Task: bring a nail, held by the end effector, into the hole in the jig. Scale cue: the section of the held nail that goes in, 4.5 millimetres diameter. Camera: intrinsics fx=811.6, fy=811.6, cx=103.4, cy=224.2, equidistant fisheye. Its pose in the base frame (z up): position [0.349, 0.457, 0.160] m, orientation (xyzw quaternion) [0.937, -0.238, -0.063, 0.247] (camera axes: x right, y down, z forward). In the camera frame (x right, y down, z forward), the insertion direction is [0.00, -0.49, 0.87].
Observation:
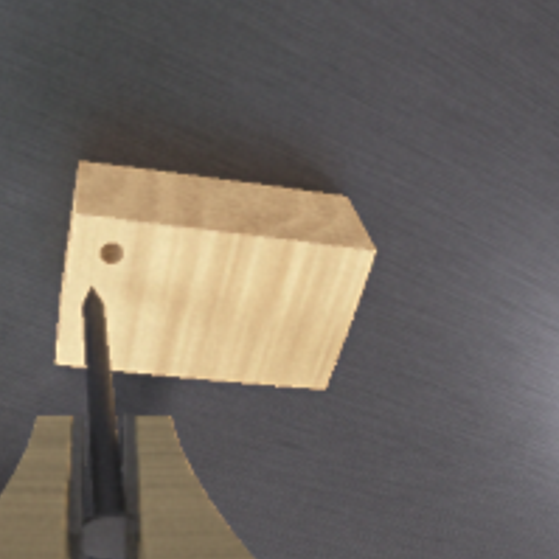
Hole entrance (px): (111, 253)
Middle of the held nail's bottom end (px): (91, 287)
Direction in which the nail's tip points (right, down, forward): [-0.06, -0.49, 0.87]
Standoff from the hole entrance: 2.3 mm
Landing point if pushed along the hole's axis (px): (91, 280)
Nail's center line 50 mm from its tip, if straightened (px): (87, 473)
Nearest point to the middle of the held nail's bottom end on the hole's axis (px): (111, 259)
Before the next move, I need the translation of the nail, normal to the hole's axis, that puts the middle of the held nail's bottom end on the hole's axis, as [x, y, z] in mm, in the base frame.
[6.6, 3.8, 0.0]
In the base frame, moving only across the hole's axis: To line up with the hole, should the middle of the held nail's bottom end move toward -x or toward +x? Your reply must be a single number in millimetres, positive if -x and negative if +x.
-6.6
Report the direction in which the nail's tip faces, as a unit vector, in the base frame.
[-0.05, 0.03, -1.00]
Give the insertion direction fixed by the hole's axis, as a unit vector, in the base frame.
[0.00, 0.00, -1.00]
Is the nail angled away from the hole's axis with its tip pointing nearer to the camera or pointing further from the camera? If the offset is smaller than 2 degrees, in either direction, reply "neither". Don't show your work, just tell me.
neither
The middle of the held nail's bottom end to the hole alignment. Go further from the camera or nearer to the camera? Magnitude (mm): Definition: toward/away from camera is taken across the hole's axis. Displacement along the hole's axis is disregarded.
Nearer, 6.5 mm
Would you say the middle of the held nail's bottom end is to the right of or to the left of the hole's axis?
Left
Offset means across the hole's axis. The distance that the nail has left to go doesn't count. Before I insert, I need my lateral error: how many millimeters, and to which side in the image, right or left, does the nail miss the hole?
3.9 mm, left
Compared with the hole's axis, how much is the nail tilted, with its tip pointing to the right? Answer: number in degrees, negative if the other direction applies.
-3
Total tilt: 3 degrees
